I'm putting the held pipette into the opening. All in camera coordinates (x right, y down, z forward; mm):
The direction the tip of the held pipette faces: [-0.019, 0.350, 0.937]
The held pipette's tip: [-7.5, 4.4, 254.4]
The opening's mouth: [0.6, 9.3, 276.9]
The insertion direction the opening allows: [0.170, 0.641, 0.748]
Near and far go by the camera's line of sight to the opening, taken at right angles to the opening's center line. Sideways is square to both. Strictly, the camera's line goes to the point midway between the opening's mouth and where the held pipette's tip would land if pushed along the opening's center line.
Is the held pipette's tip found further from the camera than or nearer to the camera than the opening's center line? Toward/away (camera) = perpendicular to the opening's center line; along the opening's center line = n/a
Nearer

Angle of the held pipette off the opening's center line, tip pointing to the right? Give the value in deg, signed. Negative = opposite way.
-6

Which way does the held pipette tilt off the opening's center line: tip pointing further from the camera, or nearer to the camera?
Further

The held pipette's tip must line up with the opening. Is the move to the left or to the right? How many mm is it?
6.8 mm right
